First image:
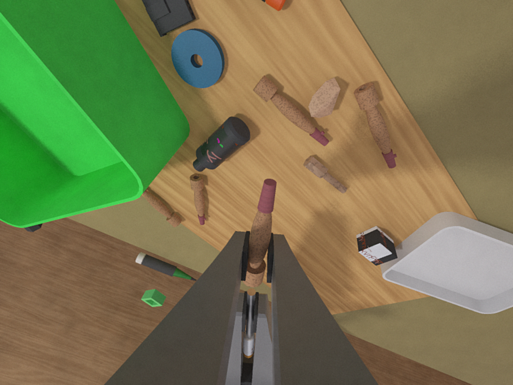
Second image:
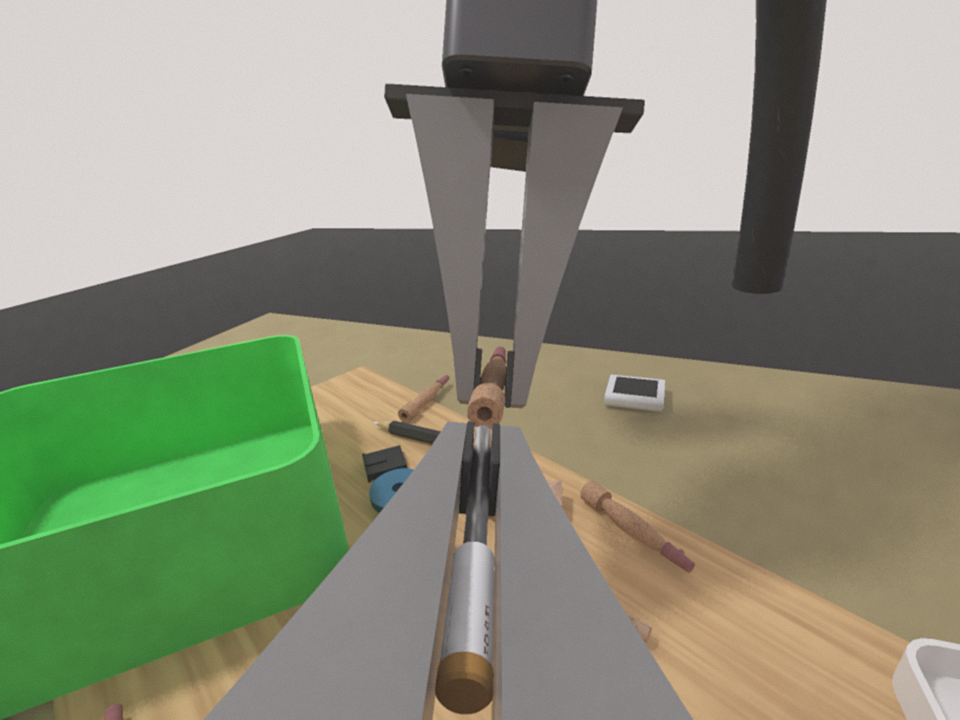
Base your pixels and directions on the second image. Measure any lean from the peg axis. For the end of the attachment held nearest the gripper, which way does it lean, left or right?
right
